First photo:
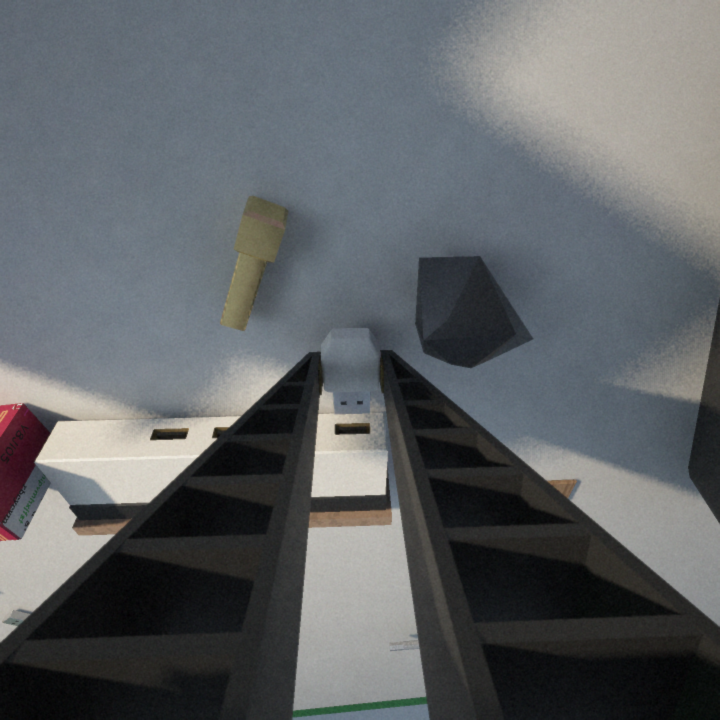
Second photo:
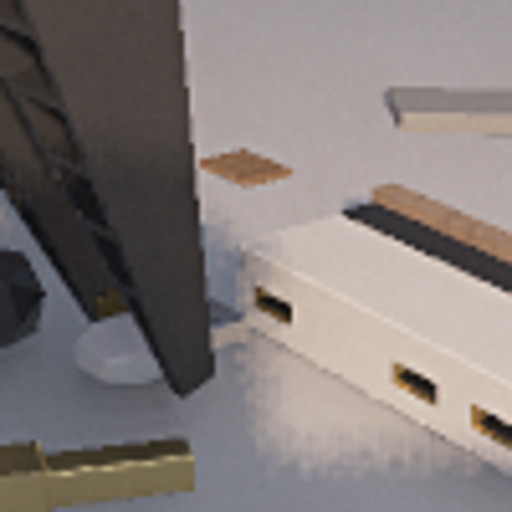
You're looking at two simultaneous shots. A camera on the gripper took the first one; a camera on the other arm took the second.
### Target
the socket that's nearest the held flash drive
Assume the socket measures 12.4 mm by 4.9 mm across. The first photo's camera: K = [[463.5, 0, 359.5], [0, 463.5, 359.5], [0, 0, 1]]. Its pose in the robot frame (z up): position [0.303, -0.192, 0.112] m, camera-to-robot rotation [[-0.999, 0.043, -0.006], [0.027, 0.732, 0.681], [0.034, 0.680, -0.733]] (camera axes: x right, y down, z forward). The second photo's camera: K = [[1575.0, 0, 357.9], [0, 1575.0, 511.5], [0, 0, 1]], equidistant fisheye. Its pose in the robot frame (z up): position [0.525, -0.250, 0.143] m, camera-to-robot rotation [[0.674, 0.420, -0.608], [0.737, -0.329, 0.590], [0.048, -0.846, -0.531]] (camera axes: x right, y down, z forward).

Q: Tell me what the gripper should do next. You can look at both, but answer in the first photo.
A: It's lined up and straight, so slide it straight in.
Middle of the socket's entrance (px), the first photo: (352, 428)
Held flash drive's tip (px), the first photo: (352, 409)
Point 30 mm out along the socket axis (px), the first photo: (350, 366)
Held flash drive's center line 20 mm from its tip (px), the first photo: (350, 365)
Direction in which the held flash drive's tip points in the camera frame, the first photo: [0.01, 0.73, 0.68]
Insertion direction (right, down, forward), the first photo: [0.01, 0.73, 0.68]
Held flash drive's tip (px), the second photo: (230, 317)
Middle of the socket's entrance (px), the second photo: (271, 305)
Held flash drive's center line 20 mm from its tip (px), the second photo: (146, 344)
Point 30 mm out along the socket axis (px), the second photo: (147, 344)
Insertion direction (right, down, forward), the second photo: [0.75, -0.32, 0.58]
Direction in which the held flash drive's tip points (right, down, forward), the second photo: [0.75, -0.32, 0.58]
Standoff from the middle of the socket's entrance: 0.0103 m
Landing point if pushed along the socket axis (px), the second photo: (271, 304)
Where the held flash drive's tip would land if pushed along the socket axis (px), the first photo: (352, 428)
